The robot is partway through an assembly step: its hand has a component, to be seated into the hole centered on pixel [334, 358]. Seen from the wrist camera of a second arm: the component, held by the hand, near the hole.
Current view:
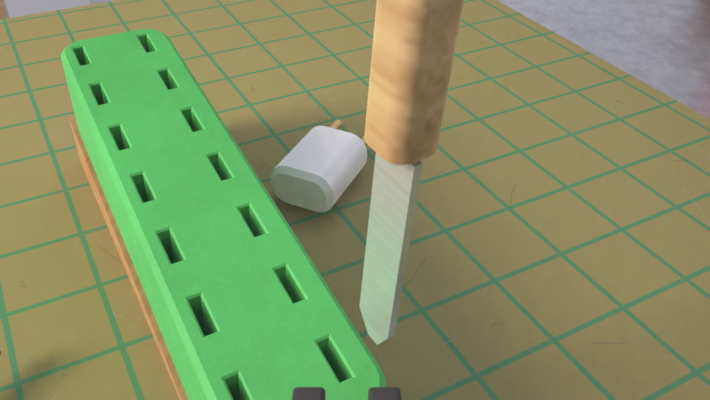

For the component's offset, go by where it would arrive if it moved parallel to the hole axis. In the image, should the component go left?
Yes
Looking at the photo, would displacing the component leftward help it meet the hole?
Yes
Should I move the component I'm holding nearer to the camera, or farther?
I should move it nearer.
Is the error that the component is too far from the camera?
Yes
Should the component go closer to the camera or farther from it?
Closer
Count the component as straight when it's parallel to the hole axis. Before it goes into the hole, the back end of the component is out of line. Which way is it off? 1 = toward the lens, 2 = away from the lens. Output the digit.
2
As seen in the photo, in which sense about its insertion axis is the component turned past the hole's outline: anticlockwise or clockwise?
anticlockwise
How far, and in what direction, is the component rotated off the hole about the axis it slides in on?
7 degrees counterclockwise
